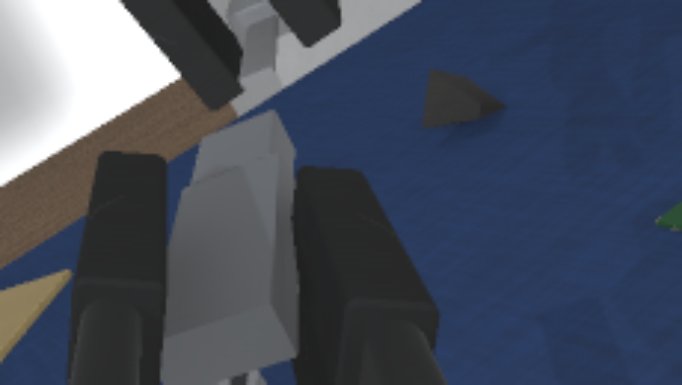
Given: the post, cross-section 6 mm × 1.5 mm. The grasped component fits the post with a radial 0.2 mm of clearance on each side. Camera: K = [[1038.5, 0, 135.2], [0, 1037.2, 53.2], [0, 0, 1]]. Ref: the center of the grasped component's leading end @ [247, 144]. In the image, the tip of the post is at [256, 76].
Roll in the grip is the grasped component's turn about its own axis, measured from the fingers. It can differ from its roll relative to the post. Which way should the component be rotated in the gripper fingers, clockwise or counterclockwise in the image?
Clockwise
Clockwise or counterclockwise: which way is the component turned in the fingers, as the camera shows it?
counterclockwise
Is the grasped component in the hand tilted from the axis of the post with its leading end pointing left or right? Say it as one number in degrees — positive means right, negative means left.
0
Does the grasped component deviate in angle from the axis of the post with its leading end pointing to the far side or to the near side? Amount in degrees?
0 degrees
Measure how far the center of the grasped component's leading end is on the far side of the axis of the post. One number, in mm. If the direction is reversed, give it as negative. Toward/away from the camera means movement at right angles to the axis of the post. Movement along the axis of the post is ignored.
0.1
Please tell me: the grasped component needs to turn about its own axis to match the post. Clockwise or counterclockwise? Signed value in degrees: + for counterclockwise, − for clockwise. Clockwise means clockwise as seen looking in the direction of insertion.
0
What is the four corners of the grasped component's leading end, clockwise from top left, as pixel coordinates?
[200, 137], [274, 108], [295, 151], [222, 179]
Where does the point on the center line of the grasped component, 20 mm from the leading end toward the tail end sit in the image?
[238, 210]
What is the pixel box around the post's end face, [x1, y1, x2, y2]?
[238, 66, 274, 87]
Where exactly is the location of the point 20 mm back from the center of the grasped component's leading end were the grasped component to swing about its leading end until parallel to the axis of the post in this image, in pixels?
[239, 209]
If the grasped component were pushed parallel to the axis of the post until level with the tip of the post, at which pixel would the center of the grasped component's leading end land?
[256, 77]
